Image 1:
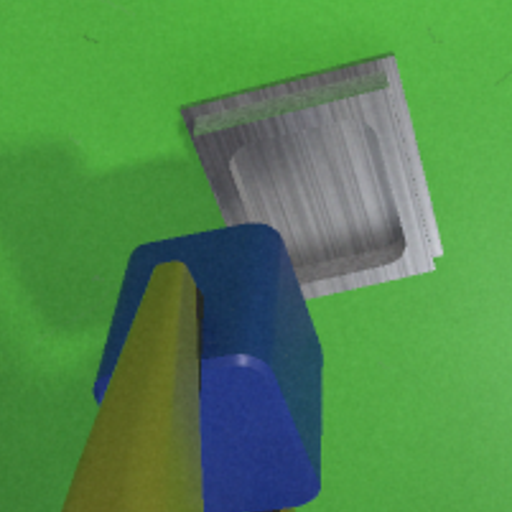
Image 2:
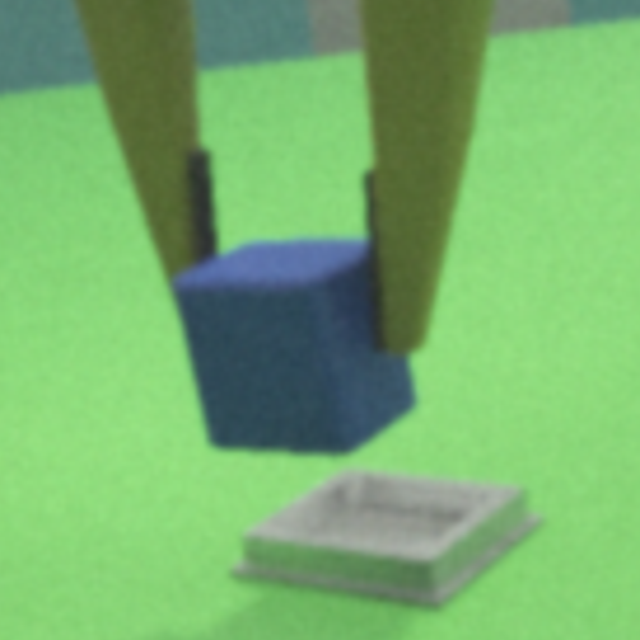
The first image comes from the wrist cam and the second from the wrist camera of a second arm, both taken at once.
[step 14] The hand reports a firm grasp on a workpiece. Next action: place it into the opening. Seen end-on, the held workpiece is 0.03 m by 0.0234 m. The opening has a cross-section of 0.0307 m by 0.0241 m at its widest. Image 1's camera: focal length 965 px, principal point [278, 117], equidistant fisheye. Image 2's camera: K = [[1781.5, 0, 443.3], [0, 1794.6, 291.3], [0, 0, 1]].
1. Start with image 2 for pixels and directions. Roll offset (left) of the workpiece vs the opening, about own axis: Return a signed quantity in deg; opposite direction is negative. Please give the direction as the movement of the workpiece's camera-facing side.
0
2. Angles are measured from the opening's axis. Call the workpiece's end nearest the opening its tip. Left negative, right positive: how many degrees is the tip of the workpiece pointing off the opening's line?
3°
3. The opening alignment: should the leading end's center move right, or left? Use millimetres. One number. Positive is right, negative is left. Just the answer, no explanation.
10
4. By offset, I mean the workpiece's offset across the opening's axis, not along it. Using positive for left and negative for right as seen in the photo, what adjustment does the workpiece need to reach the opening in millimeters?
-10 mm
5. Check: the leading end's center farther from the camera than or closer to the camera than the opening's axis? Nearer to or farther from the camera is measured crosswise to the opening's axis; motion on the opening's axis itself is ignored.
Closer
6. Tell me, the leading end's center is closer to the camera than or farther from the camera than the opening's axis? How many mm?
12 mm closer
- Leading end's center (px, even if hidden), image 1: [228, 307]
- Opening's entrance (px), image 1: [321, 207]
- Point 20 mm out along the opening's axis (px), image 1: [326, 287]
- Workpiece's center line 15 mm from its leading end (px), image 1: [219, 377]
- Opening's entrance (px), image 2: [384, 510]
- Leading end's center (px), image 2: [314, 427]
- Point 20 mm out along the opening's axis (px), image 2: [369, 399]
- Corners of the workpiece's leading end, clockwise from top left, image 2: [205, 450], [283, 400], [421, 405], [348, 458]
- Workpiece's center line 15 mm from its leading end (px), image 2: [295, 339]
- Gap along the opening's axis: 20 mm
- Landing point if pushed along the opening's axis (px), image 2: [331, 545]
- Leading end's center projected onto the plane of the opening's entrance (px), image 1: [233, 224]
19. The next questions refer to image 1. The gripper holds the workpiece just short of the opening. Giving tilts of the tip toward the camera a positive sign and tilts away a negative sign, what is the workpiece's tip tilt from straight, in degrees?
-2°
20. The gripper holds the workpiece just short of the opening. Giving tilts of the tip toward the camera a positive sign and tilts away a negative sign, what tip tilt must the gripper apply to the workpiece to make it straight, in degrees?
+2°
